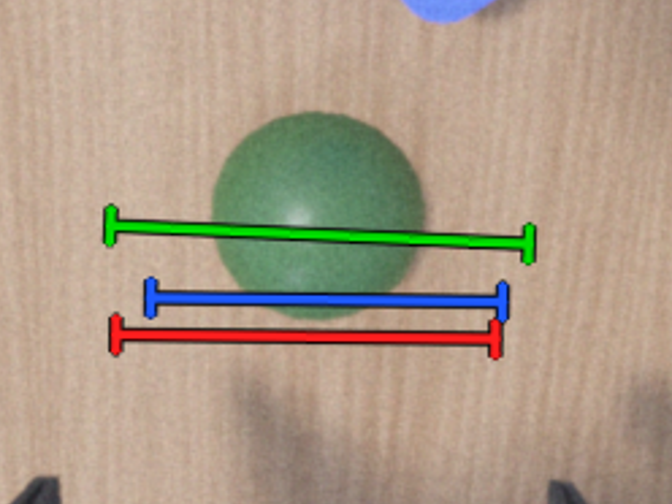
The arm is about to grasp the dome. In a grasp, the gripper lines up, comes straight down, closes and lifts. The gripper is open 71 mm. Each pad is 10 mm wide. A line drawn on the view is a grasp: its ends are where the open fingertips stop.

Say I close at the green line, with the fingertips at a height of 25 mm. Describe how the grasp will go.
The fingers miss it, and close on air.
